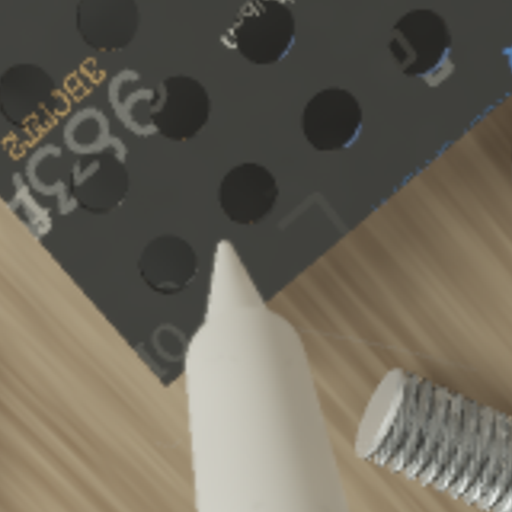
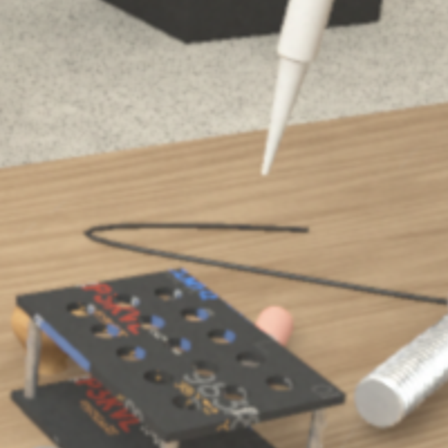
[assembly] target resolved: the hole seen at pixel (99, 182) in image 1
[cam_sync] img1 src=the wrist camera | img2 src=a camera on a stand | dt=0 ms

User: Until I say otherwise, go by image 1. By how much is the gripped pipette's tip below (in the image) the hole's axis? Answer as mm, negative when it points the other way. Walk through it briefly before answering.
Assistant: Leading end at [224, 248], hole at [99, 182]
Gap along the axis ≈ 68.8 mm
Pushed straight in, it lands at [211, 178]
Its miss has a component of 4.3 px up in the image
Scale that way ≈ 6.15 px/mm
Offset = 4.3 / 6.15 = 0.7 mm
Answer: -0.7

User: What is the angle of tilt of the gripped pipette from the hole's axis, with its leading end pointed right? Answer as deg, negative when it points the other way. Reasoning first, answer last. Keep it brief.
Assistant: Leading end at [224, 248]
50 mm back along its center line: [252, 404]
If it were straight, that would be at [241, 341]
The difference has a component of 13.2 px right
At about 10.43 px/mm, that's 13.2 / 10.43 = 1.3 mm
Its tail end leans asin(1.3 / 50) = 1° that way, so its leading end points left
Answer: -1

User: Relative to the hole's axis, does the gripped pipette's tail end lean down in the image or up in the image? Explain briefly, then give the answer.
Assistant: Leading end at [224, 248]
50 mm back along its center line: [252, 404]
If it were straight, that would be at [241, 341]
The difference has a component of 64.8 px down in the image
At about 10.33 px/mm, that's 64.8 / 10.33 = 6.3 mm
Its tail end leans asin(6.3 / 50) = 7° that way, so its leading end points up in the image
Answer: down

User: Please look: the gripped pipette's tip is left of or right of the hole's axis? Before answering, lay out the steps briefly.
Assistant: Leading end at [224, 248], hole at [99, 182]
Gap along the axis ≈ 68.8 mm
Pushed straight in, it lands at [211, 178]
Its miss has a component of 112.5 px right
Scale that way ≈ 5.85 px/mm
Offset = 112.5 / 5.85 = 19.2 mm
Answer: right
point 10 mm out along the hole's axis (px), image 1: [96, 190]
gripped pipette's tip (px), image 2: [265, 173]
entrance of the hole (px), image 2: [234, 392]
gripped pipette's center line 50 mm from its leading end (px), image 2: [305, 22]
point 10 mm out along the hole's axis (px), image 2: [238, 365]
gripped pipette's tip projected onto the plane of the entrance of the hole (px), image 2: [240, 365]
